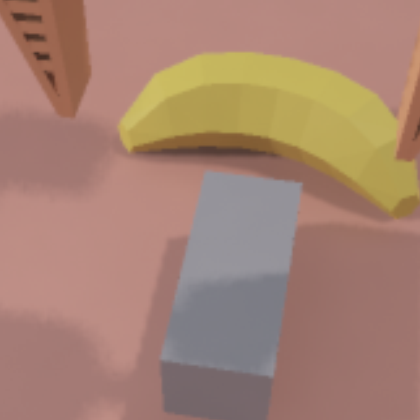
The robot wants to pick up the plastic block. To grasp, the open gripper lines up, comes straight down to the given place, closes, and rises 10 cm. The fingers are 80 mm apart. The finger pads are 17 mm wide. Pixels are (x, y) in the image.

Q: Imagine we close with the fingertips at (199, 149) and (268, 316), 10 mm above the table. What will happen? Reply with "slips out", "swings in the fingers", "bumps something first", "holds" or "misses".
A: bumps something first
